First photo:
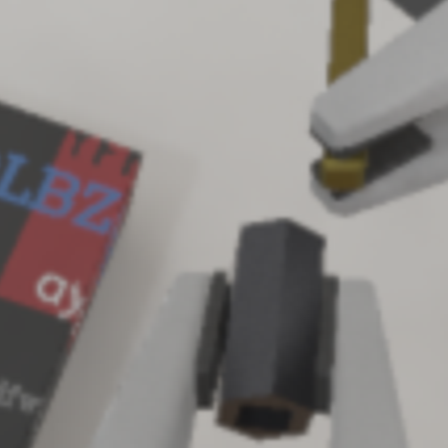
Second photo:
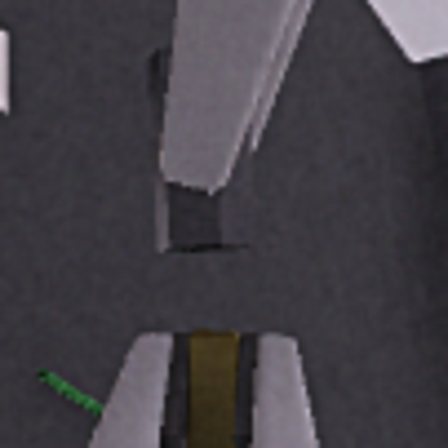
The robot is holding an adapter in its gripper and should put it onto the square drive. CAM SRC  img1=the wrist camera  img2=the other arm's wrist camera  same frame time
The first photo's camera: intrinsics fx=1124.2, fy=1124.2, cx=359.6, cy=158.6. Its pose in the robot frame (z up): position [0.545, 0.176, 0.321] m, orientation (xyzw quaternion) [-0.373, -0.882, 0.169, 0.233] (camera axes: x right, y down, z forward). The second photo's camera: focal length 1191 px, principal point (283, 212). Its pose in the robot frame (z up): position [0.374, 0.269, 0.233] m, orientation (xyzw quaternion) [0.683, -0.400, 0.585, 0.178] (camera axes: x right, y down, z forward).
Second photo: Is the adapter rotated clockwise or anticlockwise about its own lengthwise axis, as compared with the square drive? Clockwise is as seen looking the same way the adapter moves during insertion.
clockwise
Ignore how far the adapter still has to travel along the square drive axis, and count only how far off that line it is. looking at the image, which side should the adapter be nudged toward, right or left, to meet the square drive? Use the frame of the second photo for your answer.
right
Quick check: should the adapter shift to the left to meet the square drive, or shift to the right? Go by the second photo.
It should shift to the right.
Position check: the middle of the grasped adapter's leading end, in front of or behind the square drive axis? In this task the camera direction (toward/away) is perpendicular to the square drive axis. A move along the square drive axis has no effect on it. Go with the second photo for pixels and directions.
behind
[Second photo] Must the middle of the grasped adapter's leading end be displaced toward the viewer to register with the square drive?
yes
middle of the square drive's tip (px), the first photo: (342, 179)
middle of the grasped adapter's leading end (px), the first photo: (280, 242)
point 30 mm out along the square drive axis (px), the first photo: (334, 357)
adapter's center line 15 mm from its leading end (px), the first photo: (271, 338)
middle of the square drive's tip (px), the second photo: (215, 329)
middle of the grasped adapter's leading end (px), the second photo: (207, 249)
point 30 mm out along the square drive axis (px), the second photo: (220, 93)
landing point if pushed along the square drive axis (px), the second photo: (205, 328)
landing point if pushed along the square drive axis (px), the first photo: (285, 186)
